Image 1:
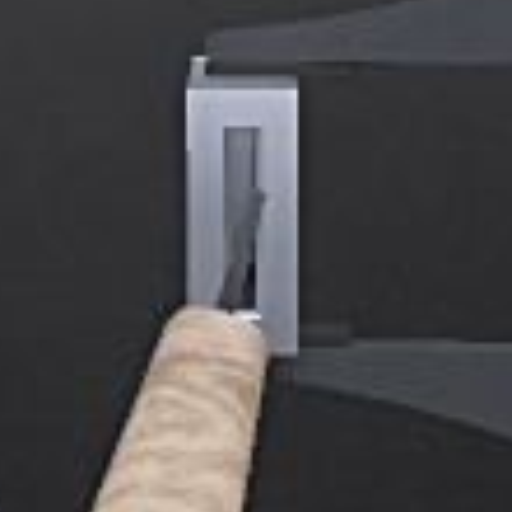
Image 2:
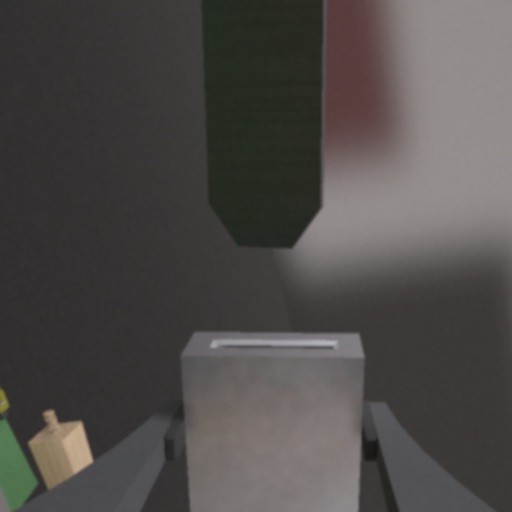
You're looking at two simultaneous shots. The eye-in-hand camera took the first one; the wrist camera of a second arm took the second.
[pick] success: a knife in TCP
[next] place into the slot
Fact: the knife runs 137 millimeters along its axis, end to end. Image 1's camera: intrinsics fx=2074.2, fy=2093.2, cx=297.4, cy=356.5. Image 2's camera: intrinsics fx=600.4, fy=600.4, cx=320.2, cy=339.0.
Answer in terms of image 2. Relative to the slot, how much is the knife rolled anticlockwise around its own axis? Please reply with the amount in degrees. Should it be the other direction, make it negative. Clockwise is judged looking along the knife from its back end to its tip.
-16
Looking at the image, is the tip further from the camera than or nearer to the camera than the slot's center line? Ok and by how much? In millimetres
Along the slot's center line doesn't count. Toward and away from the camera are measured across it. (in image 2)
further, 1 mm
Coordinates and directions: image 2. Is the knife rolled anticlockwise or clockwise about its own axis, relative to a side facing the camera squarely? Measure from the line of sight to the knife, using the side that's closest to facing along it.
clockwise
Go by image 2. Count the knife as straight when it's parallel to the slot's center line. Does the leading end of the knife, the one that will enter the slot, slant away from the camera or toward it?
toward
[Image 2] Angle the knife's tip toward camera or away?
away
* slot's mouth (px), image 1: (243, 224)
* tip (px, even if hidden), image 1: (237, 266)
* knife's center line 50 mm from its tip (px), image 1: (209, 365)
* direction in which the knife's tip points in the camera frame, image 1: [0.03, -0.24, 0.97]
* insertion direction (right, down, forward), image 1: [-0.03, -0.24, 0.97]
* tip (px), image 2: (265, 247)
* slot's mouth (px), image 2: (275, 344)
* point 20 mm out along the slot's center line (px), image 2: (274, 245)
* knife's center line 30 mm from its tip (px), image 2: (263, 80)
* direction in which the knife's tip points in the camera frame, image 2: [-0.01, 0.96, 0.27]
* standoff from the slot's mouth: 20 mm
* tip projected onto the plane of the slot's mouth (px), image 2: (266, 342)
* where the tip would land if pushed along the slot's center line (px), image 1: (237, 237)
